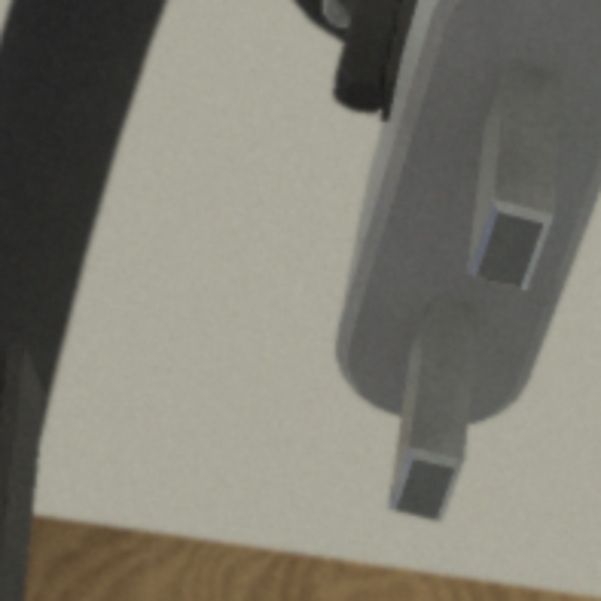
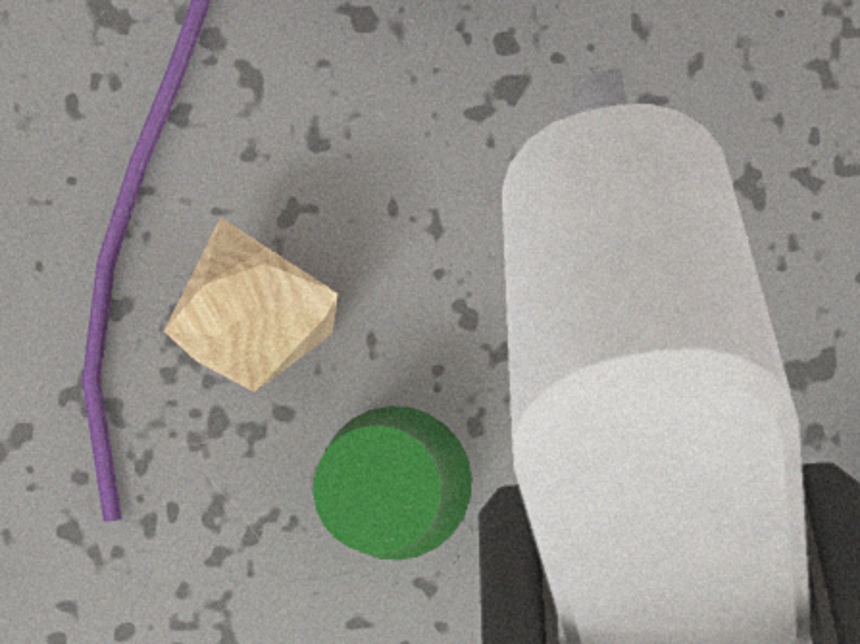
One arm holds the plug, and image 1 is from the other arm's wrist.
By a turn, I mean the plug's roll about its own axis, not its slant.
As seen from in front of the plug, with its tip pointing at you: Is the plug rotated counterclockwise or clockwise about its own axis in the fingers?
Clockwise
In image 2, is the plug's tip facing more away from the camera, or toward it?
Away
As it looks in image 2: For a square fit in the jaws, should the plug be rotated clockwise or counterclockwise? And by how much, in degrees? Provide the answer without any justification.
7 degrees clockwise
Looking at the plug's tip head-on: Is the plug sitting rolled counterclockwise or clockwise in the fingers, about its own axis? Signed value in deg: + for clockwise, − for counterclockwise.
7
